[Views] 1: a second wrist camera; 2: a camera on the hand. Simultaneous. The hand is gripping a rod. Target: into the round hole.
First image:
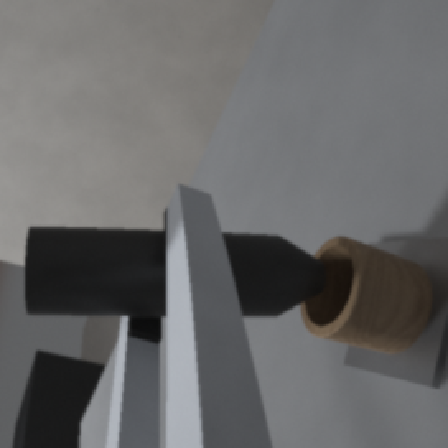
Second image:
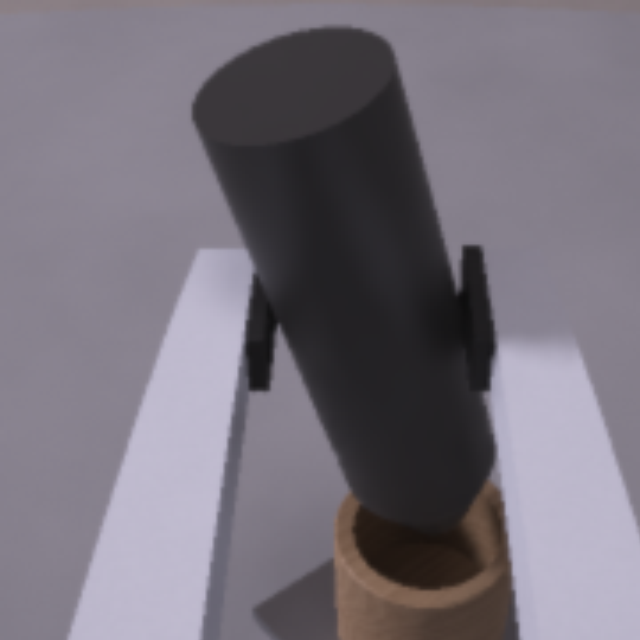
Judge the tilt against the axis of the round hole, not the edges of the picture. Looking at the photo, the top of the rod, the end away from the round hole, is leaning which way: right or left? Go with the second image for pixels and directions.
left
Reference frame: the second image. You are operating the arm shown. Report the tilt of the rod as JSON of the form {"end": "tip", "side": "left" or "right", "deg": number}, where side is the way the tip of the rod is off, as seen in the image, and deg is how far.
{"end": "tip", "side": "right", "deg": 13.5}
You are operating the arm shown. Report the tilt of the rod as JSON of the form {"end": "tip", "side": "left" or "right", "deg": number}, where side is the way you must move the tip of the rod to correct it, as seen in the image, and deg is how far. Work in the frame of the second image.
{"end": "tip", "side": "left", "deg": 13.5}
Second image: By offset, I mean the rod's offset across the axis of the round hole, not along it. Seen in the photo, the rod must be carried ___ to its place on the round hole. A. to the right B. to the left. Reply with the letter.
B
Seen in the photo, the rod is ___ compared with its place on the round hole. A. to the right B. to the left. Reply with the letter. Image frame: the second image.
A
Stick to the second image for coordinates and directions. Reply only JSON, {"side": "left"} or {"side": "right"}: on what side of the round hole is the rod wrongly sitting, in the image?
{"side": "right"}
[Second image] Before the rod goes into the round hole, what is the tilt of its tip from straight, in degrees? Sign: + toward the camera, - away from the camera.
-4.6°
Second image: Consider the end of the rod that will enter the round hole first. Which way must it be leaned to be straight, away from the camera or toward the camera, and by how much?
Toward the camera, 4.6°
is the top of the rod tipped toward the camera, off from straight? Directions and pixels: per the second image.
yes
